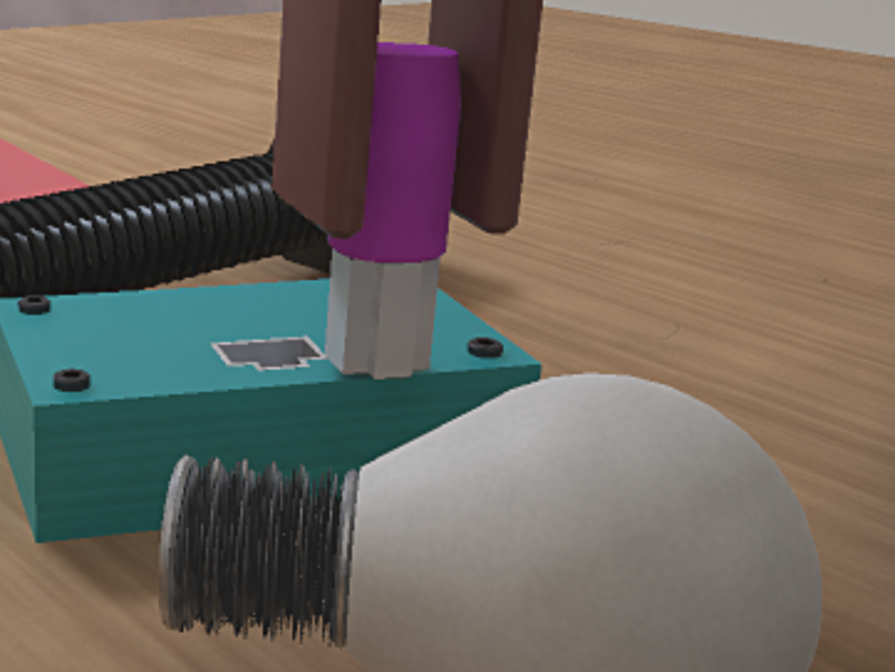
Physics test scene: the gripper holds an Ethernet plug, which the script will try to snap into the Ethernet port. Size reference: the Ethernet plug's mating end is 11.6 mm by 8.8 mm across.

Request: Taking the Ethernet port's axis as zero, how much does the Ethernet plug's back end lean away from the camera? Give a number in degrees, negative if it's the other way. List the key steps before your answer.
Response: If it were straight, the Ethernet plug would be seen about 69° from end-on
It's seen about 70° from end-on
Its back end leans 70 - 69 = 1° away from the camera, so its lower end points toward the camera
Answer: 1

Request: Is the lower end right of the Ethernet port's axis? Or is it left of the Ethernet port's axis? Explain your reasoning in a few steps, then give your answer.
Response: Lower end at (376,363), Ethernet port at (268,351)
Gap along the axis ≈ 1.2 mm
Pushed straight in, it lands at (375,372)
Its miss has a component of 108.2 px right
Scale that way ≈ 7.79 px/mm
Offset = 108.2 / 7.79 = 13.9 mm
Answer: Right

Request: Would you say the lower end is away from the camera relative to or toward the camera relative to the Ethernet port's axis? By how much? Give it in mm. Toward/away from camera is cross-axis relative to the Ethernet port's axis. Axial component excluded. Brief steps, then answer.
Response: Lower end at (376,363), Ethernet port at (268,351)
Gap along the axis ≈ 1.2 mm
Pushed straight in, it lands at (375,372)
Its miss has a component of 15.4 px toward the camera
Scale that way ≈ 2.75 px/mm
Offset = 15.4 / 2.75 = 5.6 mm
Answer: 5.6 mm toward
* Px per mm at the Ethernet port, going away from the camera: 2.7
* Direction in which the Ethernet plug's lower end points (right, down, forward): [-0.05, 0.95, 0.31]
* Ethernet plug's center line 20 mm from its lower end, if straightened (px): (386,210)
